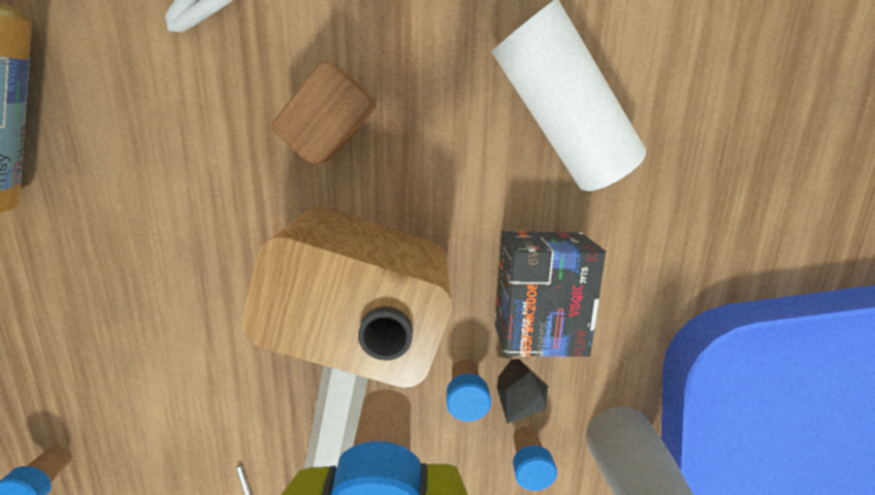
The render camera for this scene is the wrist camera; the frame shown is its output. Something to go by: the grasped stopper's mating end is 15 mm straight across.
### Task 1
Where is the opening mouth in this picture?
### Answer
(385, 336)
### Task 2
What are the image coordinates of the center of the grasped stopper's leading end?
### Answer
(386, 404)
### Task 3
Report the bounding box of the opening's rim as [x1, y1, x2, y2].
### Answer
[363, 316, 407, 356]
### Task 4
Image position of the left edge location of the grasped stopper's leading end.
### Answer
(362, 401)
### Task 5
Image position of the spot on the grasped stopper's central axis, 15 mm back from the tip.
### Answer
(381, 455)
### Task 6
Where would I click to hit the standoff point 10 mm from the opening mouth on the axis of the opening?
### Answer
(382, 351)
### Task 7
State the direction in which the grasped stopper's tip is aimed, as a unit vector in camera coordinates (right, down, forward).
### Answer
[0.00, -0.57, 0.82]
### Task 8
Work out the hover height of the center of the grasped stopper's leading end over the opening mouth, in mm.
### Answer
32.5
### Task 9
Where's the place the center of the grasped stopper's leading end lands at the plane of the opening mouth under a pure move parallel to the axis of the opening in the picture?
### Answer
(396, 345)
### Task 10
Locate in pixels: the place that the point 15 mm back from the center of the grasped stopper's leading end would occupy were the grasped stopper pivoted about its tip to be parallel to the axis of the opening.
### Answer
(380, 443)
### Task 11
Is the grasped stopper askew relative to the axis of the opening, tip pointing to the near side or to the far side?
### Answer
near side
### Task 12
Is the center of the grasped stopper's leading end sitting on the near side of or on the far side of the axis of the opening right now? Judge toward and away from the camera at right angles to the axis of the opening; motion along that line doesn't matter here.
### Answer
far side
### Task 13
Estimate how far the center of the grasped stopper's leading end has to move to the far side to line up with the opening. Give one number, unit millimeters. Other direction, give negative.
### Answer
-2.8
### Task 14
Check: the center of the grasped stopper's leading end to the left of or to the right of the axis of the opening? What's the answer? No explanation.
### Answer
right
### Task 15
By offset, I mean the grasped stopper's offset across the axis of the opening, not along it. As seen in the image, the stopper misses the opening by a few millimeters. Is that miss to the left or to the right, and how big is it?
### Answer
To the right, 4.4 mm
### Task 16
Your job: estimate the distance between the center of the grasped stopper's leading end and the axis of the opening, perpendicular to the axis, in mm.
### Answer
5.2
